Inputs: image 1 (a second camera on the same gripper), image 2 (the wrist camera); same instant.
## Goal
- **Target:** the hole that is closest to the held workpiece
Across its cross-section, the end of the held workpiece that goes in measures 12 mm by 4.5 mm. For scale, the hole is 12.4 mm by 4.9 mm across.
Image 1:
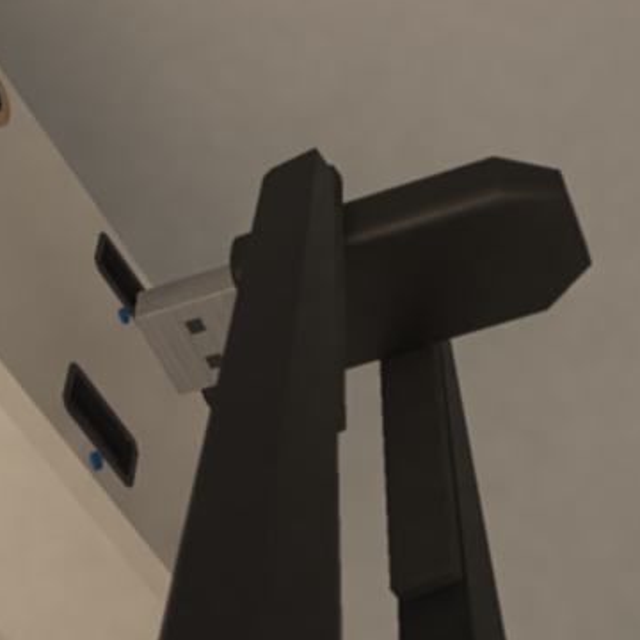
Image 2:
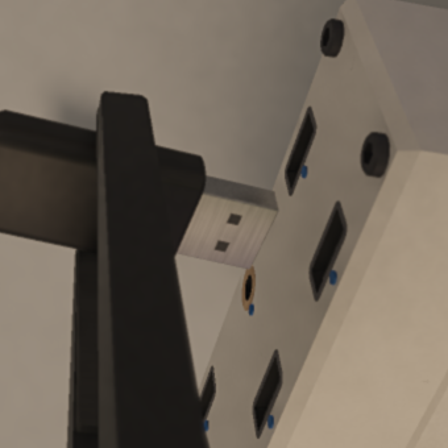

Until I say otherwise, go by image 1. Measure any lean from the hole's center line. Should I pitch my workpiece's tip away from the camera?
Yes.

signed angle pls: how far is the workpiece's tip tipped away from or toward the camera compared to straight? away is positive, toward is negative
-3°

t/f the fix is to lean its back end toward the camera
true

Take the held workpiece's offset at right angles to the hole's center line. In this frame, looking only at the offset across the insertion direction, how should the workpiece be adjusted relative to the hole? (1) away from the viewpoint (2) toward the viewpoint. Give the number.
2

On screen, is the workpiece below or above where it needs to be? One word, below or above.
above

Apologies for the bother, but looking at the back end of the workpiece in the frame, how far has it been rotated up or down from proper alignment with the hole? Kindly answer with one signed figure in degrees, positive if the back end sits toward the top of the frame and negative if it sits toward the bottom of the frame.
-4°
